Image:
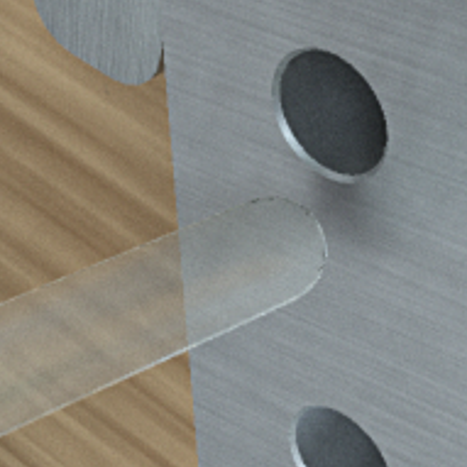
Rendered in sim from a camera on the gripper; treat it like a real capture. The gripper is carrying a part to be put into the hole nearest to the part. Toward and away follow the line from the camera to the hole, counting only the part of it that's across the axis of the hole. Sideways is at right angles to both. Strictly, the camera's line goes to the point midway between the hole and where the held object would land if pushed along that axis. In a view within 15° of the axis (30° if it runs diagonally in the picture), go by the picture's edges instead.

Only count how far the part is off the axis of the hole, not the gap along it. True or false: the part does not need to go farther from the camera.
True
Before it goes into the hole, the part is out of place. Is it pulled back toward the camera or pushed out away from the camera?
Pushed out
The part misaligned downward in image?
Yes
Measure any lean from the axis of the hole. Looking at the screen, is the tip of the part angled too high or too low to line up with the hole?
Too low
